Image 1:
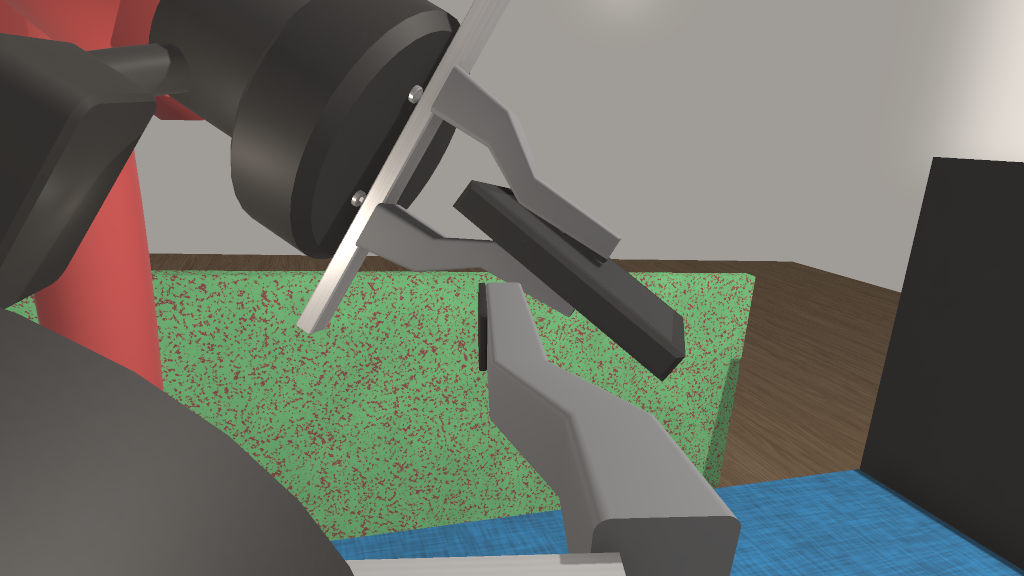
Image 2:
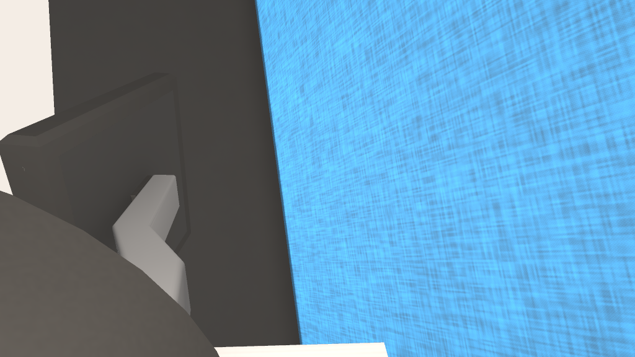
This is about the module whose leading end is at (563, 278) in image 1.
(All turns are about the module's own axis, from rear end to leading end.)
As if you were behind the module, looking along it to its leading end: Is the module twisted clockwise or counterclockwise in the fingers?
counterclockwise
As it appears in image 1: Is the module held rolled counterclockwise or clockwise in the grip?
clockwise
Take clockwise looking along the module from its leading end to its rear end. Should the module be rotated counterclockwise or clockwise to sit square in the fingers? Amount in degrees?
7 degrees counterclockwise
